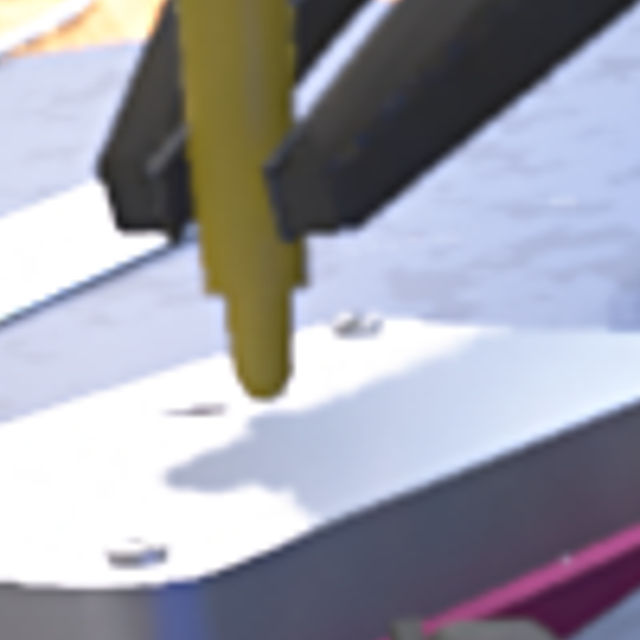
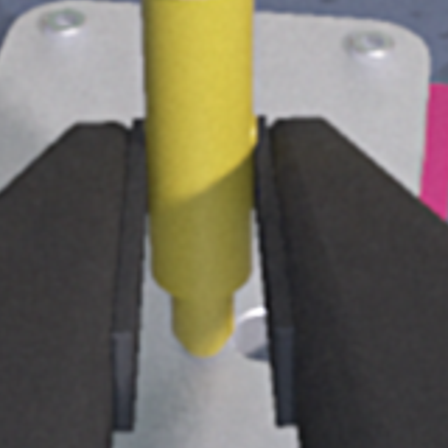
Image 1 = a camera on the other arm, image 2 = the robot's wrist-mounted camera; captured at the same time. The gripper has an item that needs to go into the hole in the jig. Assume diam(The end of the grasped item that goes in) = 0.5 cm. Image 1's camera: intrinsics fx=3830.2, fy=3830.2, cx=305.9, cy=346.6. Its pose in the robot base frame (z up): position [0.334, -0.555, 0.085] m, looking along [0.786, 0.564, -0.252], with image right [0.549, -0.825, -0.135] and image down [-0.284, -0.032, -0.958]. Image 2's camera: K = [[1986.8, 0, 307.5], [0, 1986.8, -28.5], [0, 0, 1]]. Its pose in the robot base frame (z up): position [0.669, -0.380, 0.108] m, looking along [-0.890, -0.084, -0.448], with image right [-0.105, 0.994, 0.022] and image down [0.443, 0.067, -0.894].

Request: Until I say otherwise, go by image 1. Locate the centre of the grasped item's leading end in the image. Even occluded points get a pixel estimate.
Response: (266, 398)
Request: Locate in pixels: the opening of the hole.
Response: (194, 411)
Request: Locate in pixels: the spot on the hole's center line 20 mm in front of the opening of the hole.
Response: (171, 134)
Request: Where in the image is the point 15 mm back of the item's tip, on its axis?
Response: (248, 190)
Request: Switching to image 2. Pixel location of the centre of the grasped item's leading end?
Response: (203, 343)
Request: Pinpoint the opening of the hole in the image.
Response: (267, 335)
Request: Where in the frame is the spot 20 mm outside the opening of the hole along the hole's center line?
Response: (268, 131)
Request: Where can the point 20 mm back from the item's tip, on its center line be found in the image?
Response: (199, 137)
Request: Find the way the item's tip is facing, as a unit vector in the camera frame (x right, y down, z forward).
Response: [-0.01, 0.84, 0.54]
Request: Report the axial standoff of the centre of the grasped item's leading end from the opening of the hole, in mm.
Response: 0.7 mm
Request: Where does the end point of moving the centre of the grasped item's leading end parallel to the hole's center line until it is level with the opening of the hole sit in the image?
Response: (203, 350)
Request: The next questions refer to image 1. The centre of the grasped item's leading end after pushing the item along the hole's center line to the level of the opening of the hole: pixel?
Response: (267, 408)
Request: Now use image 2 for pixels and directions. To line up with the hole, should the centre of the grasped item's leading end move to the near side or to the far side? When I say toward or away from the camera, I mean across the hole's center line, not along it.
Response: Far side
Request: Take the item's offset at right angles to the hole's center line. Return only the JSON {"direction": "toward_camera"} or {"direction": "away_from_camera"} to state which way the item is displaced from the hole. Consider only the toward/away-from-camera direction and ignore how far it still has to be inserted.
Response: {"direction": "toward_camera"}
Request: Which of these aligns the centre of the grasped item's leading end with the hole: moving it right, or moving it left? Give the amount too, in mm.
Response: Right, 5.0 mm
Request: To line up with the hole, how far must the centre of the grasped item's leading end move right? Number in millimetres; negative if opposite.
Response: 5.0
